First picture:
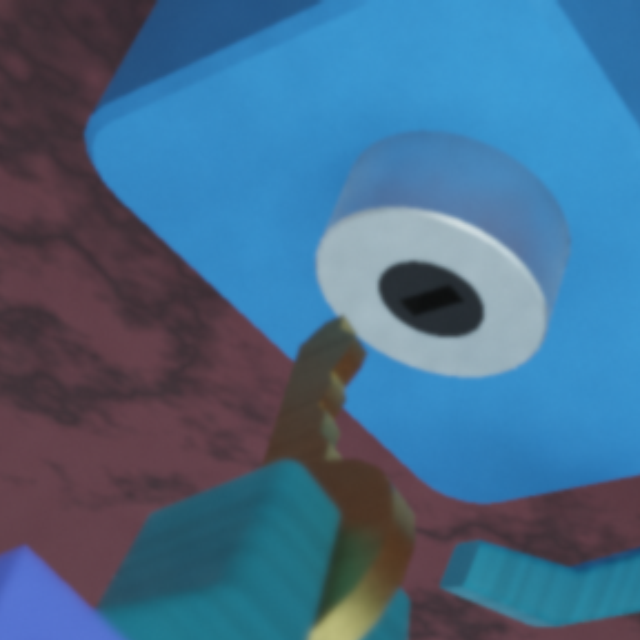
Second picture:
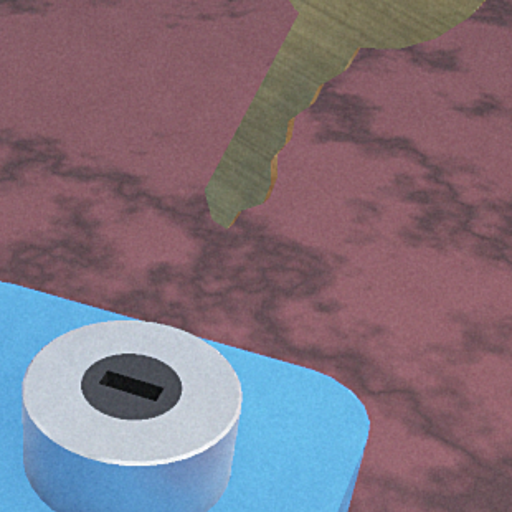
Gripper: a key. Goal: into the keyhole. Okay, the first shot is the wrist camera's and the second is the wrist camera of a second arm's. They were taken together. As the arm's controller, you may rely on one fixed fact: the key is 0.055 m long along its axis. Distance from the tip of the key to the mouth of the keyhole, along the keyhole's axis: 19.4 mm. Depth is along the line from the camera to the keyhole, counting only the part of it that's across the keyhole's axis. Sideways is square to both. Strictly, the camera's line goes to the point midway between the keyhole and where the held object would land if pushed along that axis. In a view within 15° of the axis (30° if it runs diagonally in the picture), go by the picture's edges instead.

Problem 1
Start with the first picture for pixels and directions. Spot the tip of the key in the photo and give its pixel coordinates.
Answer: (340, 327)

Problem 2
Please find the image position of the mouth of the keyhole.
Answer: (431, 300)

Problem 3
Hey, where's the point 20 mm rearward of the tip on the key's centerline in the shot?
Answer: (311, 435)

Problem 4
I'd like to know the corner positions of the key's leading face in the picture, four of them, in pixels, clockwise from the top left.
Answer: (325, 321), (343, 313), (356, 332), (338, 340)

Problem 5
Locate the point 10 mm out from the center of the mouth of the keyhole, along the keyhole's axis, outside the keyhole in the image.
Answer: (410, 360)

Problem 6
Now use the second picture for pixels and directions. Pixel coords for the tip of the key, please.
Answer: (223, 221)

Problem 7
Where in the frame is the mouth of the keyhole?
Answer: (131, 385)

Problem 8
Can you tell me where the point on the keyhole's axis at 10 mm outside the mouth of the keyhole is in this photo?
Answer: (135, 328)

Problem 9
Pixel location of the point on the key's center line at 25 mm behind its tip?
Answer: (317, 52)

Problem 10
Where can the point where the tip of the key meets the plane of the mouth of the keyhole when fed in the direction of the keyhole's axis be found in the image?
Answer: (208, 335)

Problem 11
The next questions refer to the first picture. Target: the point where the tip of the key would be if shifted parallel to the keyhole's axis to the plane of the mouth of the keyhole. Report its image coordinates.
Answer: (390, 202)

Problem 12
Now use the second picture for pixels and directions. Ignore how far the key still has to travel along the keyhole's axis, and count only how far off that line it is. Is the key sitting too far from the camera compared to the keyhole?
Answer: Yes

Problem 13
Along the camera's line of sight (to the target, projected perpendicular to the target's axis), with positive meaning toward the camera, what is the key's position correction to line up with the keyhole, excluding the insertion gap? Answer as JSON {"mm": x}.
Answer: {"mm": 13}

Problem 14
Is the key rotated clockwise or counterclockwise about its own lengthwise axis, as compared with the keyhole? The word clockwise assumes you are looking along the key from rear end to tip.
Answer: clockwise

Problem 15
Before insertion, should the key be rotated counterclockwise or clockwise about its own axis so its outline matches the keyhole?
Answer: counterclockwise

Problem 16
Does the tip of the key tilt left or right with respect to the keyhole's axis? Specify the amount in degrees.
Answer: left, 20°

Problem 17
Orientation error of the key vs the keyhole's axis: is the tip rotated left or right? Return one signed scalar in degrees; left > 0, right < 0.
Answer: 20

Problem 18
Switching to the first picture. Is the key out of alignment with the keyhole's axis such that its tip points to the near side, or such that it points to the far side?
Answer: far side

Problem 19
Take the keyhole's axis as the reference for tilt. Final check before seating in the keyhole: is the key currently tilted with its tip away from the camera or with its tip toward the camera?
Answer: It is tilted with its tip 20° away from the camera.
